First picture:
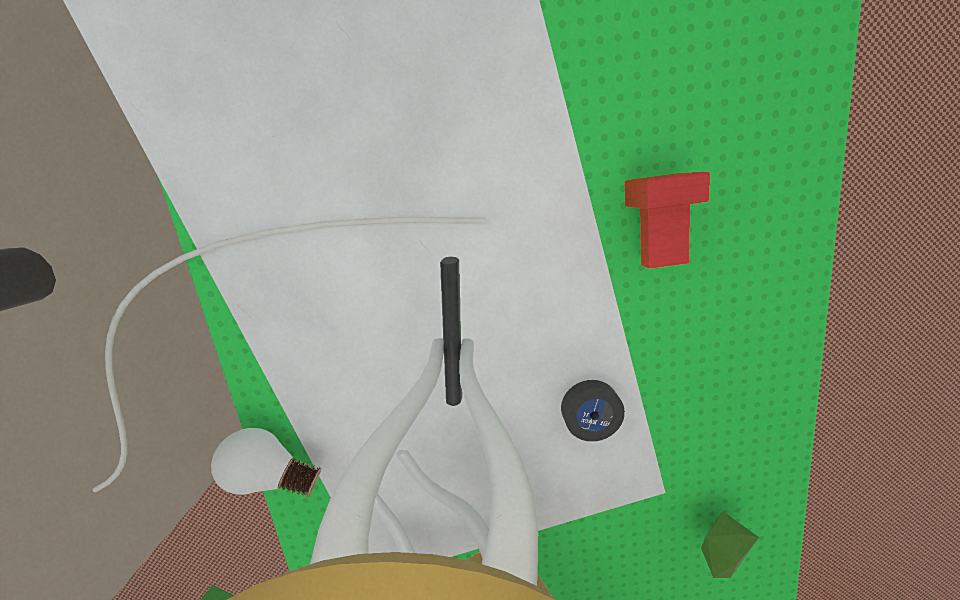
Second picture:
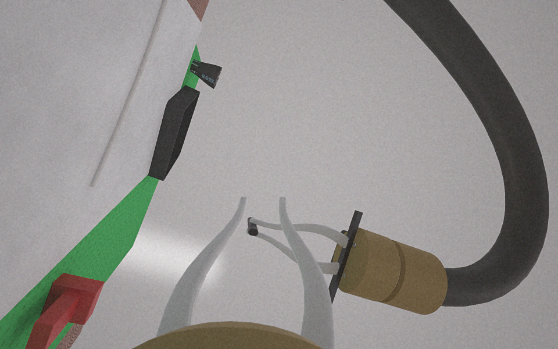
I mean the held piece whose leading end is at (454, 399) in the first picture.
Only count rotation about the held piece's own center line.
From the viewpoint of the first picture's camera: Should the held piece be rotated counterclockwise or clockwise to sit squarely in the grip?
Counterclockwise
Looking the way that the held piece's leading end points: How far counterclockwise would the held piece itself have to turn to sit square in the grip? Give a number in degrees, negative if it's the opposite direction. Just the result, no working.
8
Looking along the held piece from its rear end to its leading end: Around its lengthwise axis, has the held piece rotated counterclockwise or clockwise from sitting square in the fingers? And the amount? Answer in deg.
Clockwise, 8°
